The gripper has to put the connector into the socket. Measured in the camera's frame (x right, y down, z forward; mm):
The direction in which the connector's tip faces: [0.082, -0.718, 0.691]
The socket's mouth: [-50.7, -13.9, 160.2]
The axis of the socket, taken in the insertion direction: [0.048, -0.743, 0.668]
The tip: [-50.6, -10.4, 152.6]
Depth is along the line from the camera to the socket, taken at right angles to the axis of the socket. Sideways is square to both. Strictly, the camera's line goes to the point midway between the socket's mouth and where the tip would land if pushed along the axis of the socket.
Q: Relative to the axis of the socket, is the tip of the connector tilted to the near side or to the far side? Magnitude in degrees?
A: far side, 1 degree
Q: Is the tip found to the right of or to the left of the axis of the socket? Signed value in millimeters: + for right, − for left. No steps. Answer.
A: -1.1
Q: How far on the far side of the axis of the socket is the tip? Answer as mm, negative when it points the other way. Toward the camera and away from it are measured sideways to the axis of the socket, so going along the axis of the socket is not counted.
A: -3.2
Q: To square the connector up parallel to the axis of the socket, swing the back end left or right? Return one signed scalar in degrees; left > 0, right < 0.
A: -3
